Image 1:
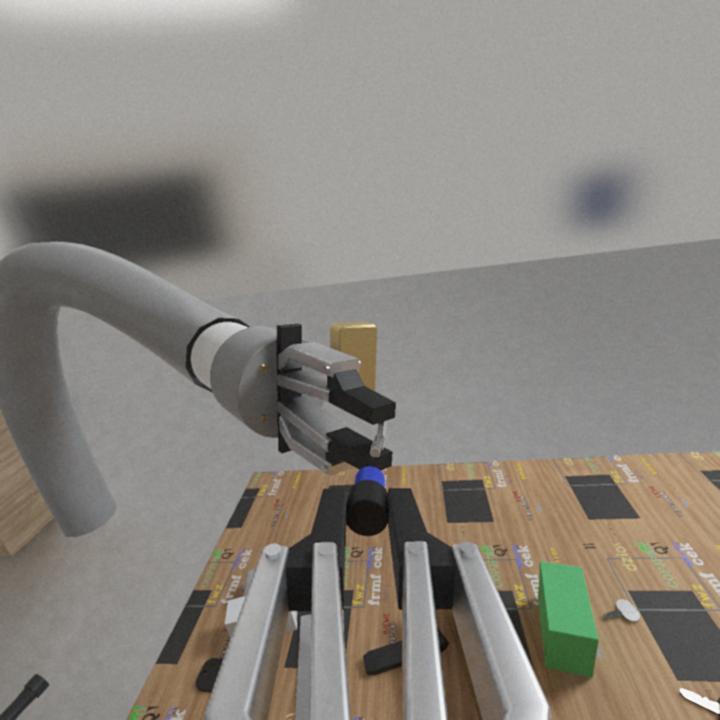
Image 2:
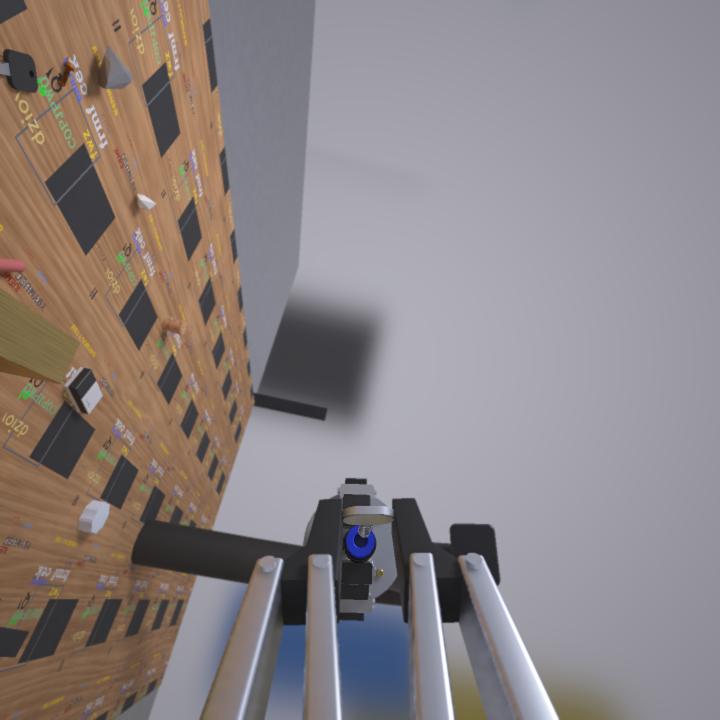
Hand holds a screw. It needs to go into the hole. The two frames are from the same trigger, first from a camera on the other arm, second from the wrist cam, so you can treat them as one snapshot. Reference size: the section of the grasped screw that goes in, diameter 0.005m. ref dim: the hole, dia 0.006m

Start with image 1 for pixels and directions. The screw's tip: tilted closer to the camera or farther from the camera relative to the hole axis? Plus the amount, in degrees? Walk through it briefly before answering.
Tip at (374, 452)
20 mm back along its center line: (381, 432)
If it were straight, that would be at (376, 433)
The difference has a component of 1.2 px closer to the camera
At about 1.77 px/mm, that's 1.2 / 1.77 = 0.7 mm
Its tail end leans asin(0.7 / 20) = 2° that way, so its tip points farther from the camera
=> farther, 2°
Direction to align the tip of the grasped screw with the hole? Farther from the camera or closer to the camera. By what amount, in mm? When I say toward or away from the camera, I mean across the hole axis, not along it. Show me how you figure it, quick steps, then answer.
Tip at (374, 452), hole at (370, 480)
Gap along the axis ≈ 21.6 mm
Pushed straight in, it lands at (372, 478)
Its miss has a component of 1.7 px closer to the camera
Scale that way ≈ 2.12 px/mm
Offset = 1.7 / 2.12 = 0.8 mm
=> farther, 0.8 mm
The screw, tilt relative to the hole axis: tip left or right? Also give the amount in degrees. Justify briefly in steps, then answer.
Tip at (374, 452)
20 mm back along its center line: (381, 432)
If it were straight, that would be at (376, 433)
The difference has a component of 4.9 px right
At about 1.95 px/mm, that's 4.9 / 1.95 = 2.5 mm
Its tail end leans asin(2.5 / 20) = 7° that way, so its tip points left
=> left, 7°
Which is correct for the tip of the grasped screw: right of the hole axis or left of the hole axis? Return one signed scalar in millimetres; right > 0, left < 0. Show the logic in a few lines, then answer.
Tip at (374, 452), hole at (370, 480)
Gap along the axis ≈ 21.6 mm
Pushed straight in, it lands at (372, 478)
Its miss has a component of 2.6 px right
Scale that way ≈ 2.42 px/mm
Offset = 2.6 / 2.42 = 1.1 mm
=> 1.1
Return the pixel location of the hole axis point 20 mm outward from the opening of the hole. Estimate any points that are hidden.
(372, 455)
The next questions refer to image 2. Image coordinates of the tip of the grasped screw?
(364, 531)
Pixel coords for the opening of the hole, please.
(360, 540)
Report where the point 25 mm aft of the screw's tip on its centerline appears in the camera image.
(368, 512)
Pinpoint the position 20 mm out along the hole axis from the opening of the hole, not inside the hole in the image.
(362, 534)
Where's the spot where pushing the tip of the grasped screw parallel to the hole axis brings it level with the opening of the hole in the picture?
(362, 537)
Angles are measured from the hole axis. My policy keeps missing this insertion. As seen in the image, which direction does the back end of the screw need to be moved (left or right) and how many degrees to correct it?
Left, 2 degrees
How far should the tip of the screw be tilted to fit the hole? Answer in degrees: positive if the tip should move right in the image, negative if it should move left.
+2°
